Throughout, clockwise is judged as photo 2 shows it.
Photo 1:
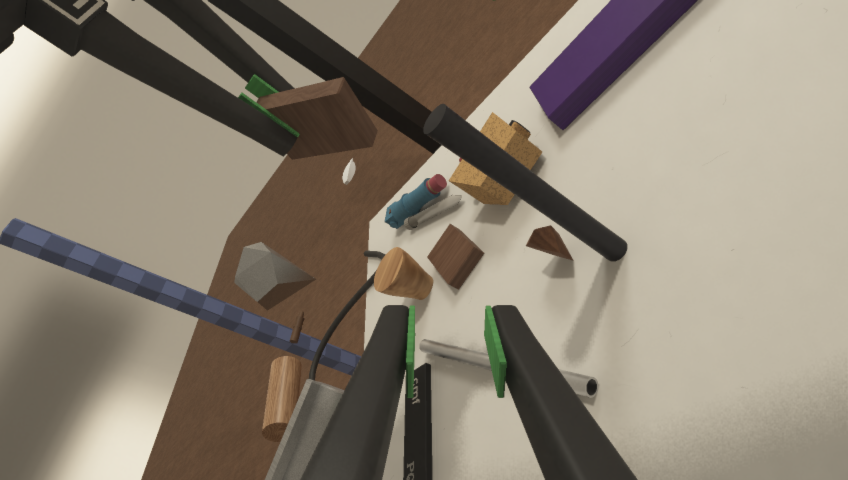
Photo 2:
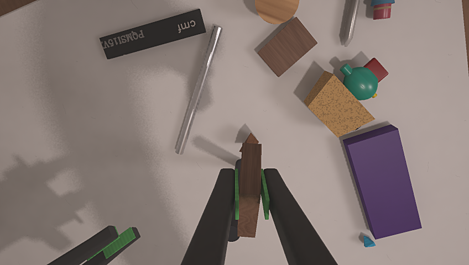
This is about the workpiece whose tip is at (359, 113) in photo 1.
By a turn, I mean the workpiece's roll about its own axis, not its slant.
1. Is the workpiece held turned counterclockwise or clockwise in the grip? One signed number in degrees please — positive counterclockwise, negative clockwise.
-5
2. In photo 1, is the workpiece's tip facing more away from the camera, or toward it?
Toward
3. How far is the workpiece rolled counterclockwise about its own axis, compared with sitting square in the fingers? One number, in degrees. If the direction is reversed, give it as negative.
-5
